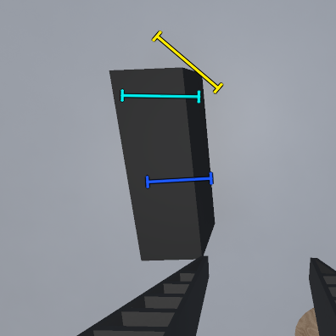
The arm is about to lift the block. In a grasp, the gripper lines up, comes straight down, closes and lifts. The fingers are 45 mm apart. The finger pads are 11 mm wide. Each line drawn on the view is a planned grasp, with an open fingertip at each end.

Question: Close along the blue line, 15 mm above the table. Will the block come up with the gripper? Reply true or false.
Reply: true
